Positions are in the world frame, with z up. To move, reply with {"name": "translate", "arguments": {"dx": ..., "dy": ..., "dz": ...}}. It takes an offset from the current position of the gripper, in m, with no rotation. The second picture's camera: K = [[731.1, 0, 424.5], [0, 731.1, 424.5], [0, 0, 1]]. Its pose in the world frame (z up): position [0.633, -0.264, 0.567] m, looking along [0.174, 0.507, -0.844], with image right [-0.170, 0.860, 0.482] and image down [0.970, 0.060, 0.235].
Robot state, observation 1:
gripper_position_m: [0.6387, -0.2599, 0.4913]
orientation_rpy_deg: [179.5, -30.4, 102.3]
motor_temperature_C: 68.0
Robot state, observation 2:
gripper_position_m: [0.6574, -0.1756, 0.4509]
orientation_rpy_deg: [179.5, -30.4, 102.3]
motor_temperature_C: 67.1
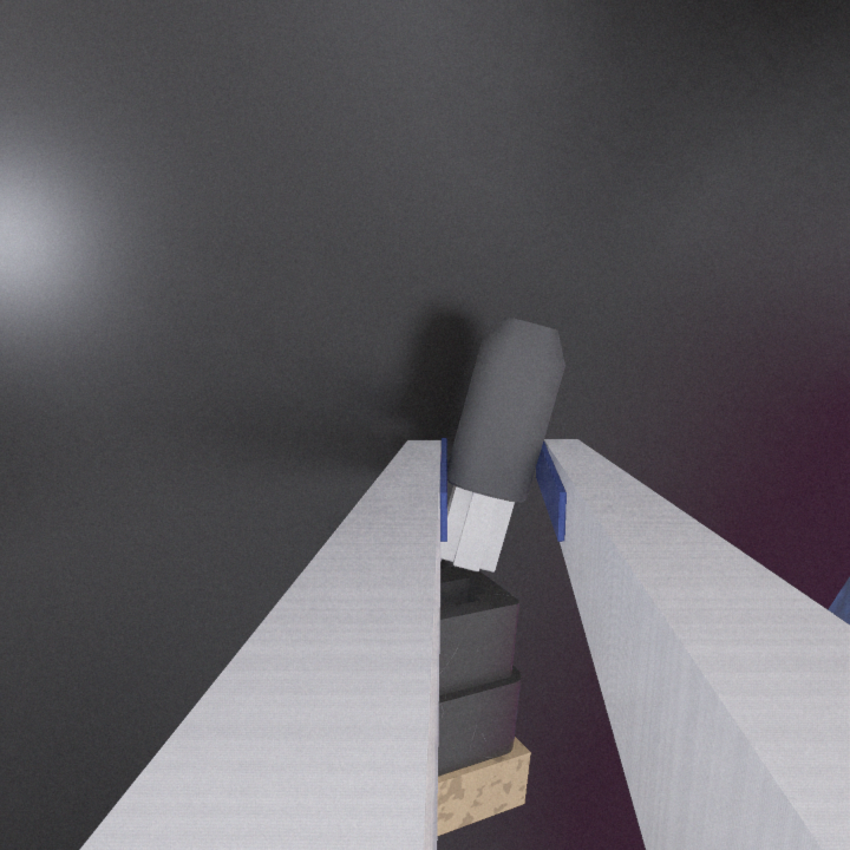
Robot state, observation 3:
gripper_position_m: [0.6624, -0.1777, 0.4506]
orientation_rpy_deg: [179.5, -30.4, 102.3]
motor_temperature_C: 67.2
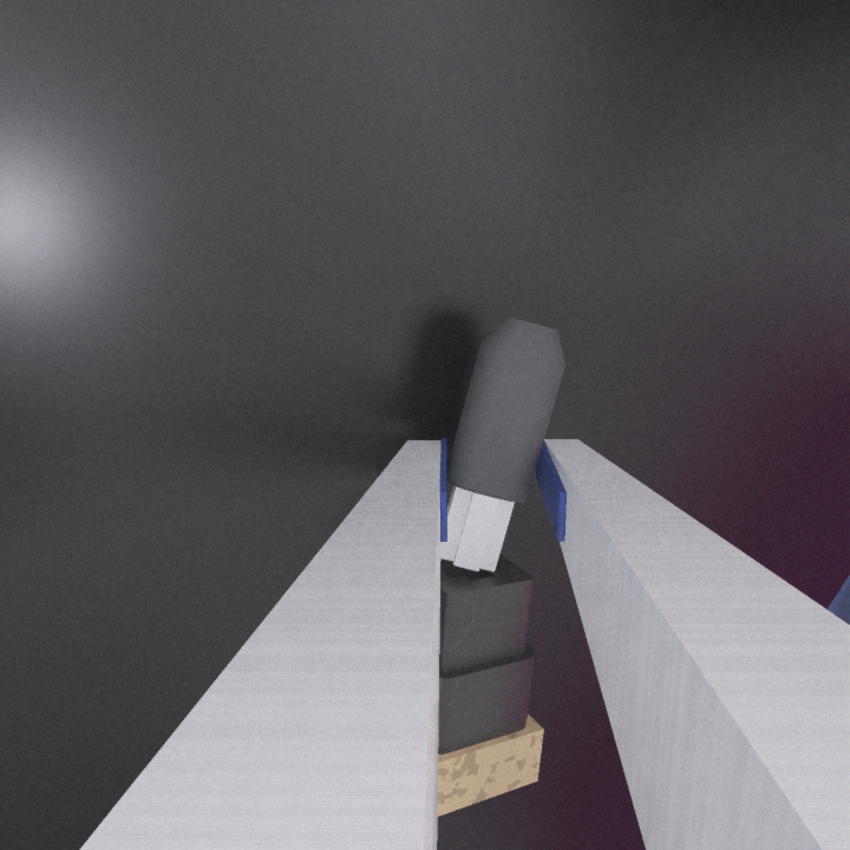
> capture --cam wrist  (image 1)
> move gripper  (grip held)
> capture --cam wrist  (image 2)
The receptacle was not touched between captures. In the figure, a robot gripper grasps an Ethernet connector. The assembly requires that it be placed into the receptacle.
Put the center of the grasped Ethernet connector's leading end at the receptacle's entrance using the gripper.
{"name": "translate", "arguments": {"dx": 0.0014, "dy": 0.0008, "dz": 0.0001}}
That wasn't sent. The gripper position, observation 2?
[0.6574, -0.1756, 0.4509]
